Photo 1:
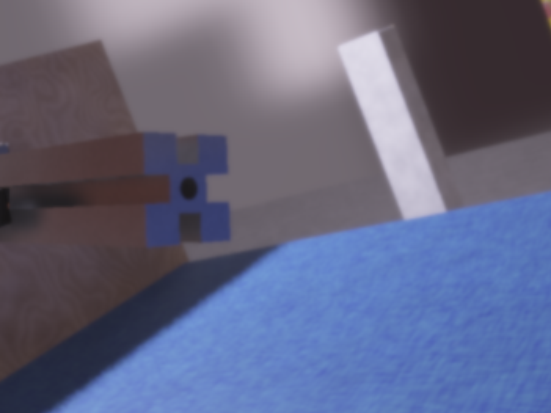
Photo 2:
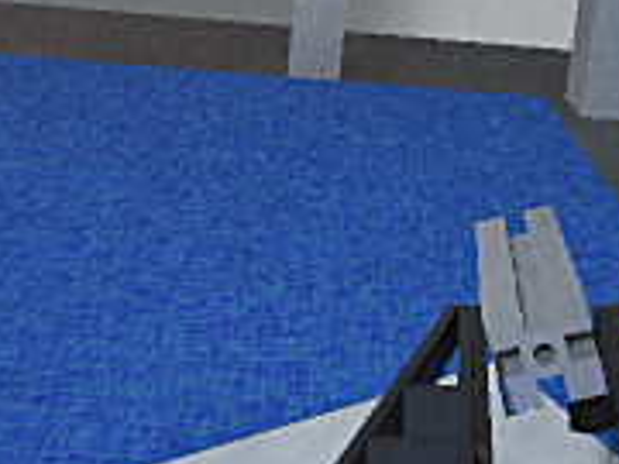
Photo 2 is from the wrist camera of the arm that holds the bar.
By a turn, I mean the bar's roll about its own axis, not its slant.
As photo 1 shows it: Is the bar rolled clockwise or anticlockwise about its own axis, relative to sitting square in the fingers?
Clockwise
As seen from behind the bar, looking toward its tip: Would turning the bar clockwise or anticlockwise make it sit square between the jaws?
Clockwise
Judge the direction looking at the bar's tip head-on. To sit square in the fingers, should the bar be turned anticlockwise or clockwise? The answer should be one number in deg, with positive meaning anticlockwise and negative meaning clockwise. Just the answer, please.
13
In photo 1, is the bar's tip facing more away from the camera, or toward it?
Toward
